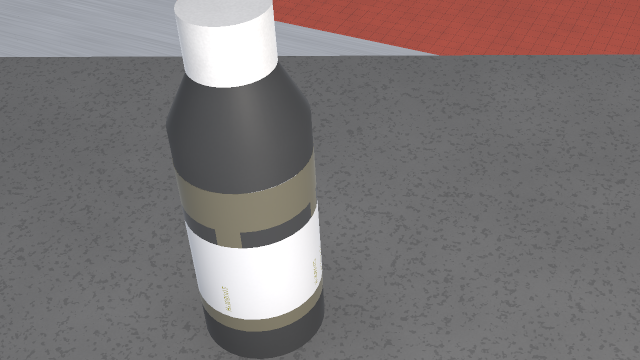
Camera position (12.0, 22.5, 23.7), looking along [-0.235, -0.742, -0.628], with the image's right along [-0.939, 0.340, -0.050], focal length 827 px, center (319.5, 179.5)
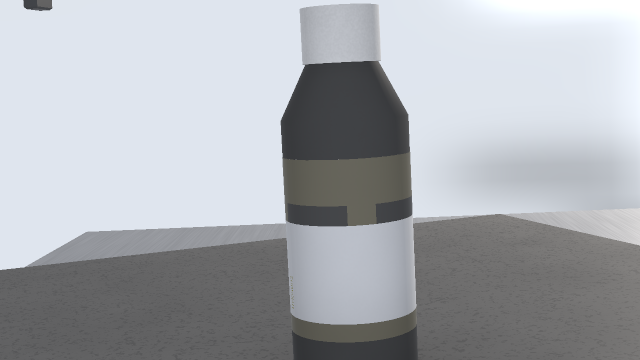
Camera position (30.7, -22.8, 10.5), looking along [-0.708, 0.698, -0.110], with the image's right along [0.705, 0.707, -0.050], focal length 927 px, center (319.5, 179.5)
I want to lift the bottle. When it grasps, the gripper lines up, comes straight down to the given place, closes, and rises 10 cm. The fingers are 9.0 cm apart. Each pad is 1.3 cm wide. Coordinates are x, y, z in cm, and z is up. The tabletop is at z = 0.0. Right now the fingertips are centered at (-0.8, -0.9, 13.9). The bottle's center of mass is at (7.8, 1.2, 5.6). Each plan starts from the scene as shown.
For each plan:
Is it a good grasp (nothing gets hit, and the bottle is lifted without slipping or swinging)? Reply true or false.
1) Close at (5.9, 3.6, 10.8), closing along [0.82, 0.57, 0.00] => false
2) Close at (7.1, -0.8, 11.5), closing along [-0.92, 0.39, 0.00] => false
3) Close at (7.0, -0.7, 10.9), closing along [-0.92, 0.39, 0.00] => false
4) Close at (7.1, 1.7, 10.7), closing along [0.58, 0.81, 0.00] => true
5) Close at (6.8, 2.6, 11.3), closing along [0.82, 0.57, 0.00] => false
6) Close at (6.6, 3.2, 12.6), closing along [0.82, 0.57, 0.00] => false
